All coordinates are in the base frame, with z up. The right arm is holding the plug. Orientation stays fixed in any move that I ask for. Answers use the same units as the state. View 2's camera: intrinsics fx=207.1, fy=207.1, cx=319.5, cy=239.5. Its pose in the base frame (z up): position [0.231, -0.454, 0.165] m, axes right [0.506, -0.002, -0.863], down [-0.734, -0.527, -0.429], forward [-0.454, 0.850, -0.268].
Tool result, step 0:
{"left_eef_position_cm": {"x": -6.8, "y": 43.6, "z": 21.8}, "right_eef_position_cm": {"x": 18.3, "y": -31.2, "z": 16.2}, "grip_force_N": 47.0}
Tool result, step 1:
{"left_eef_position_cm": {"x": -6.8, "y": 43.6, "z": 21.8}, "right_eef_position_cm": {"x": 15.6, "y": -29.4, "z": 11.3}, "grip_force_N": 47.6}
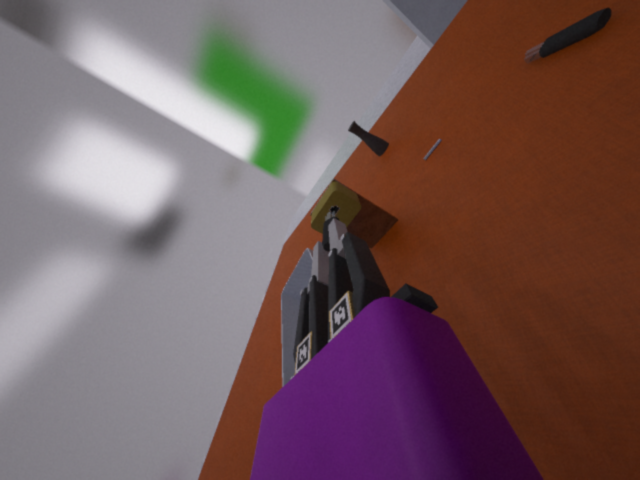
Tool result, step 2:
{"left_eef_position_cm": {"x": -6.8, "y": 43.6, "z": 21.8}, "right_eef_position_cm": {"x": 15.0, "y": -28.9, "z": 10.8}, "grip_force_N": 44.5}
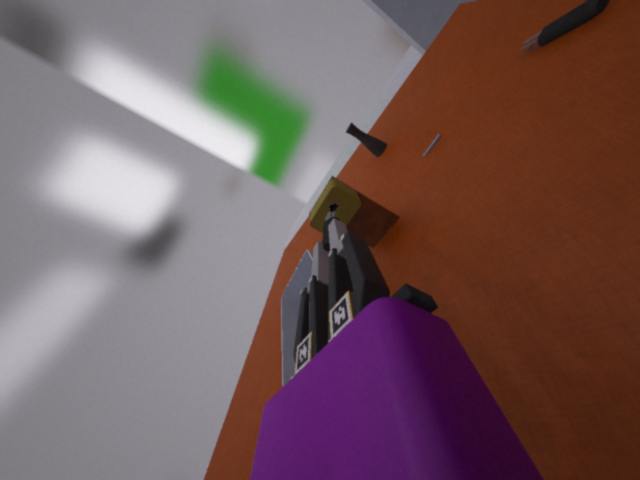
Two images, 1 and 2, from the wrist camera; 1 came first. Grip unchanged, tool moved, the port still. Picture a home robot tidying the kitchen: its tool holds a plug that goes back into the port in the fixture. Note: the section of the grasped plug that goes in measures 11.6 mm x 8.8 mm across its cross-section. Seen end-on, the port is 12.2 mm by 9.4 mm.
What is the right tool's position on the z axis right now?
10.8 cm
